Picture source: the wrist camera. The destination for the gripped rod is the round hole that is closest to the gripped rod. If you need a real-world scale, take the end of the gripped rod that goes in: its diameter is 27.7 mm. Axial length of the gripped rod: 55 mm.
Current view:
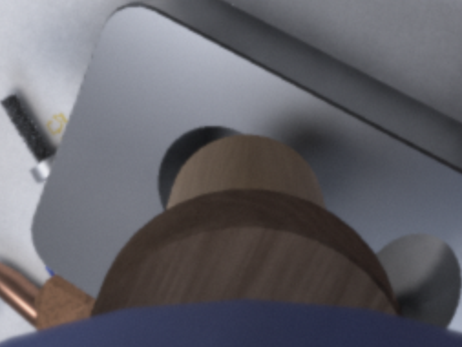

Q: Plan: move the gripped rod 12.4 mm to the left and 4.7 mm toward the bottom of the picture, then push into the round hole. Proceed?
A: No. Swing the gripped rod's rear end 20° to the left, pivoting on its tip. Then make that move, and slide it straight in.
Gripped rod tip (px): (246, 208)
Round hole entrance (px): (219, 191)
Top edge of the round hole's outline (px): (219, 126)
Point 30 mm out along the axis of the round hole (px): (154, 250)
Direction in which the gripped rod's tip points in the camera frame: [0.00, -0.18, 0.98]
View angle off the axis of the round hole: 30°
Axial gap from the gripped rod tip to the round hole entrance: 17.8 mm
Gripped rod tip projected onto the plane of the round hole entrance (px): (276, 177)
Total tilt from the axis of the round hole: 20°
